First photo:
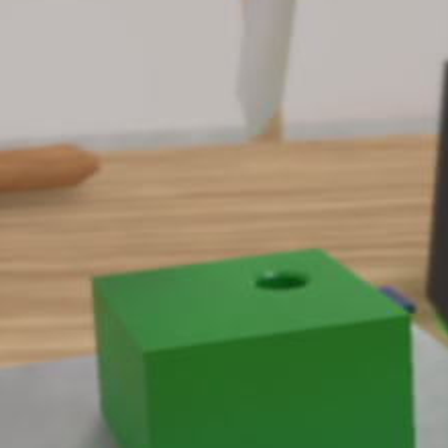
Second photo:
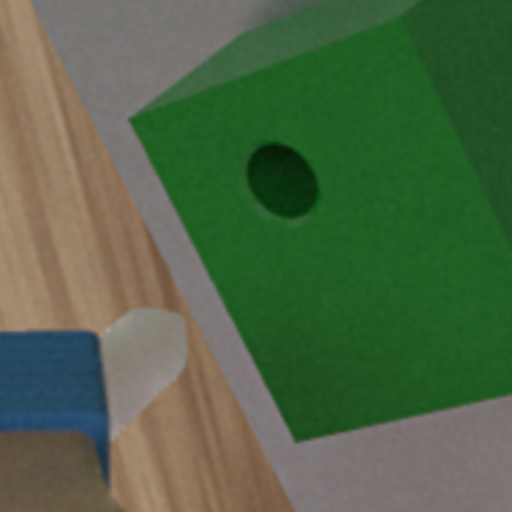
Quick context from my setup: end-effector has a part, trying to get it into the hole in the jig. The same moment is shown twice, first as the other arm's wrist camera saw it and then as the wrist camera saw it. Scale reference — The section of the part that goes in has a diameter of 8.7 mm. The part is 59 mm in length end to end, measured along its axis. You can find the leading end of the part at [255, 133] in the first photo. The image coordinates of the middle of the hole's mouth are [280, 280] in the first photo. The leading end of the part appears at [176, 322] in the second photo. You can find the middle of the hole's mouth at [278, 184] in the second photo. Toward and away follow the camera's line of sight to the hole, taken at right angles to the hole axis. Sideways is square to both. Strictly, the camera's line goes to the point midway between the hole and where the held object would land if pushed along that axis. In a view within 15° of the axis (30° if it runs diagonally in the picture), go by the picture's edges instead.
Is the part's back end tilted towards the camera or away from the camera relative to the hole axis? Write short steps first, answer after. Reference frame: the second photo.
If it were straight, the part would be seen about 44° from end-on
It's seen about 29° from end-on
Its back end leans 44 - 29 = 15° towards the camera, so its leading end points away from the camera
Answer: towards
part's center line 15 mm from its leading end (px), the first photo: [264, 57]
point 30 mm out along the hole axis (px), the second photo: [147, 299]
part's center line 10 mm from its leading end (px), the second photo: [142, 353]
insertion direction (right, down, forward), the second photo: [0.54, -0.45, 0.71]
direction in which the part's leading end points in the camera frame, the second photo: [0.38, -0.32, 0.87]
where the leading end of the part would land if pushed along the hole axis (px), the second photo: [300, 210]
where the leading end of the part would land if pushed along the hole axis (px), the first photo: [263, 284]
